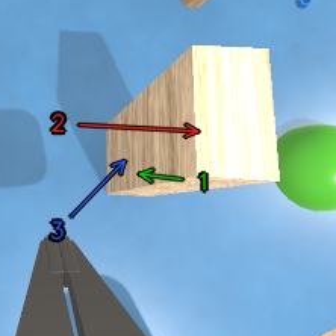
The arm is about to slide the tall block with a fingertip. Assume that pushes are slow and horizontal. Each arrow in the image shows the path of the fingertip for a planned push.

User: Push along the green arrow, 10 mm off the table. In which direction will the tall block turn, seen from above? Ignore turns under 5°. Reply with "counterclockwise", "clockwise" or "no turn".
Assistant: clockwise
